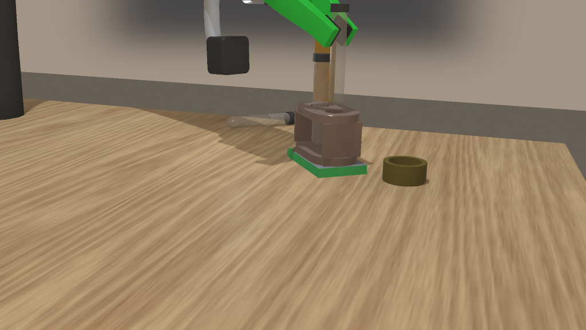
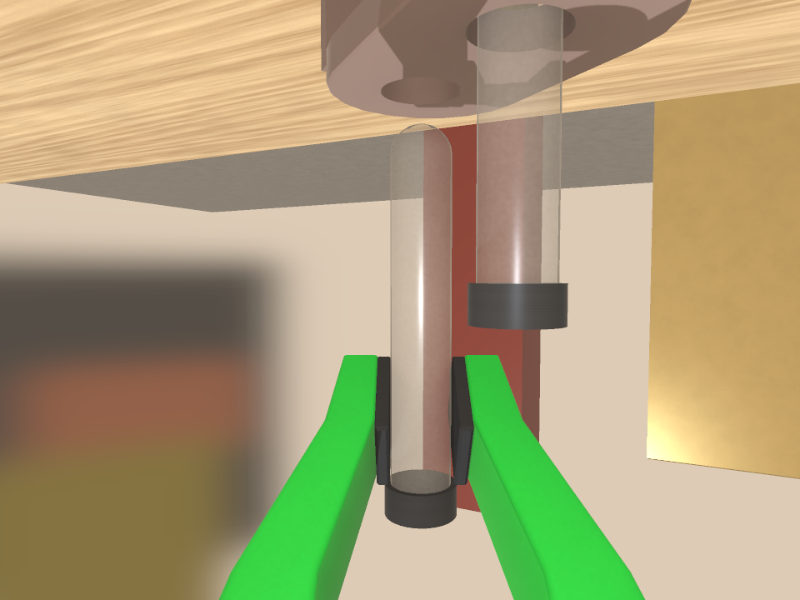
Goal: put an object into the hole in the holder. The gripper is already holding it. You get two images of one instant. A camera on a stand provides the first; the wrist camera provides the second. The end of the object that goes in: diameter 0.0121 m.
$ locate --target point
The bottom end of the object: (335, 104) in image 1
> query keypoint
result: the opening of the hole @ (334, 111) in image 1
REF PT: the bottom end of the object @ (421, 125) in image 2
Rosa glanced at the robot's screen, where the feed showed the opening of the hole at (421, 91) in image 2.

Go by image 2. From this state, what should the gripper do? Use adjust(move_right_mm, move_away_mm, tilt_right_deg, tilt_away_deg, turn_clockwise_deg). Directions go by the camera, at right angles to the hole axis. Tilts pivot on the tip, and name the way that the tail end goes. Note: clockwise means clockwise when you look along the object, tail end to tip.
adjust(0.0, -0.8, 0, 0, 0)
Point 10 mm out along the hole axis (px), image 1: (335, 99)
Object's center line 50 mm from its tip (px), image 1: (338, 39)
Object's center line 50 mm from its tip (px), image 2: (420, 380)
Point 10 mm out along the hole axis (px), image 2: (420, 144)
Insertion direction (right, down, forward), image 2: [0.00, -1.00, -0.05]
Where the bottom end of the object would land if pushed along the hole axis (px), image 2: (421, 93)
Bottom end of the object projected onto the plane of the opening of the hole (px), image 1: (335, 111)
